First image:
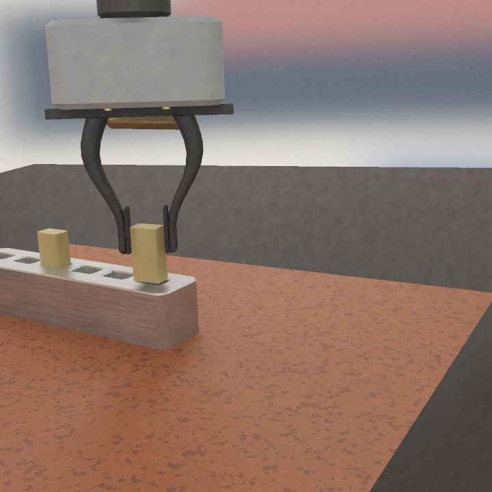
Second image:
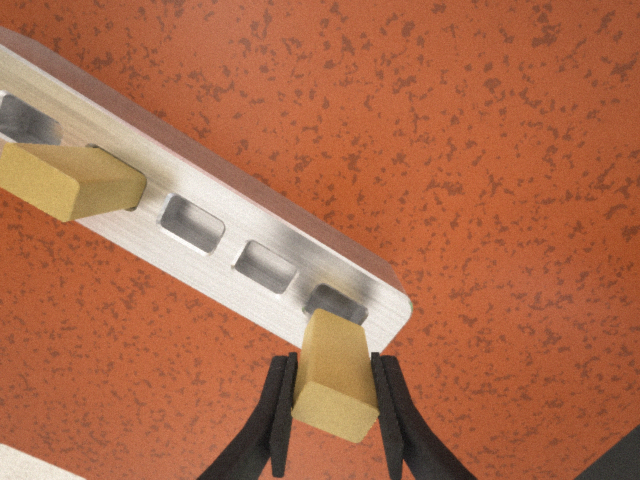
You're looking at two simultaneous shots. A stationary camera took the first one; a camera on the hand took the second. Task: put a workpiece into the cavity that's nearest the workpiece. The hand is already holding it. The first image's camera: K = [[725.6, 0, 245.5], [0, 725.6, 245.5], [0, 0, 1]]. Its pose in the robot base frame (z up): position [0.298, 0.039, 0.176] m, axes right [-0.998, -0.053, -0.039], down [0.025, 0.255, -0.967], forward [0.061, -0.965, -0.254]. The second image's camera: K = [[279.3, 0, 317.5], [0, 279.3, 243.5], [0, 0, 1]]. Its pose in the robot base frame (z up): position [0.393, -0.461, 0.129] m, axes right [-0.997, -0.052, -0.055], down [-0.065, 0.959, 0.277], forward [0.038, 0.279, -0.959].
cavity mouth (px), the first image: (152, 280)
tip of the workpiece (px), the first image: (150, 279)
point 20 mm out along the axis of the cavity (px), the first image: (150, 250)
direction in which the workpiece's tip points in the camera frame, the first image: [0.04, 0.97, 0.25]
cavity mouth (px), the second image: (335, 311)
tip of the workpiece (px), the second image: (334, 330)
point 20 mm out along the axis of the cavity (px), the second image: (335, 345)
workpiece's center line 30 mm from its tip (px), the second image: (334, 396)
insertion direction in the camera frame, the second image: [0.05, -0.28, 0.96]
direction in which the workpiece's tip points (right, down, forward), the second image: [0.05, -0.28, 0.96]
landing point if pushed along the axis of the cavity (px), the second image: (334, 326)
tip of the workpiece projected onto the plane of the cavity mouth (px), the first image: (151, 283)
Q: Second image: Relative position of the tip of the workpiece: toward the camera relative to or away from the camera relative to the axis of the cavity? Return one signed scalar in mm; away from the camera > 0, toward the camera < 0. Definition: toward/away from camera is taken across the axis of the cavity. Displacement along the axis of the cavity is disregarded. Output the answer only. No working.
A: 6.5
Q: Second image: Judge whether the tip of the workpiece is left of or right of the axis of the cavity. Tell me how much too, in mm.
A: left, 0.3 mm
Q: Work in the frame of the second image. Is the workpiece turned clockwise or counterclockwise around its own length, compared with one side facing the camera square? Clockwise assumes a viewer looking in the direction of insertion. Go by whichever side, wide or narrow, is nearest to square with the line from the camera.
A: clockwise
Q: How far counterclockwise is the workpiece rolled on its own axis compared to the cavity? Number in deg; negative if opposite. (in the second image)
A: 8
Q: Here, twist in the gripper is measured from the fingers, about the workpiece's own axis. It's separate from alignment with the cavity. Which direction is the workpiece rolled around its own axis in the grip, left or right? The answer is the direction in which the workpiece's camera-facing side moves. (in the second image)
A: right
